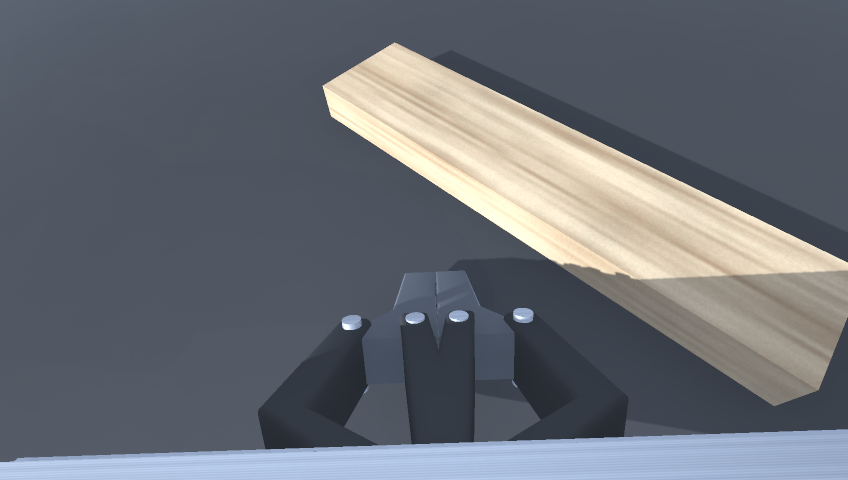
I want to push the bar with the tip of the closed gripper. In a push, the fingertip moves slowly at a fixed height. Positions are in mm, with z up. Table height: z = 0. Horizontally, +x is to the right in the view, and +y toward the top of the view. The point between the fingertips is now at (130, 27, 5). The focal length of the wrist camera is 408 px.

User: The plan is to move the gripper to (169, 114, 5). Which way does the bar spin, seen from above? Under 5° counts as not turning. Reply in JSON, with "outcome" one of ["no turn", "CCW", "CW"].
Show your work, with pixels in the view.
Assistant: The push goes from (435, 289) to (521, 111).
In the view, it goes mostly up.
The center of mass is at (532, 174). Projected to the push's height, it's at (531, 179).
The push's line passes left of the center of mass.
Pushing up, left of the center of mass, turns it clockwise.
Answer: {"outcome": "CW"}

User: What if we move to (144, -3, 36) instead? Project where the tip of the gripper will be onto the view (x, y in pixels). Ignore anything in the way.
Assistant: (501, 347)

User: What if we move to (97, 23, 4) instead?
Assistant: (333, 304)
